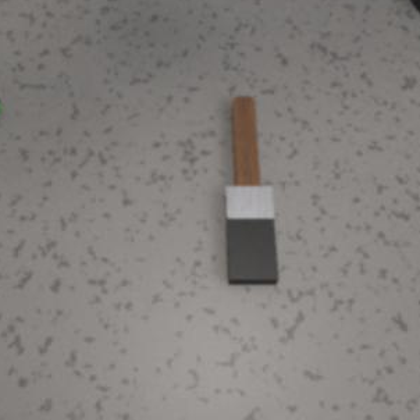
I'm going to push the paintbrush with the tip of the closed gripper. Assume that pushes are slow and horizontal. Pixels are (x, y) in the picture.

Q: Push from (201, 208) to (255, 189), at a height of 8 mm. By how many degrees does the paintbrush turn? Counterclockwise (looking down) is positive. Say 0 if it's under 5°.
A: 0
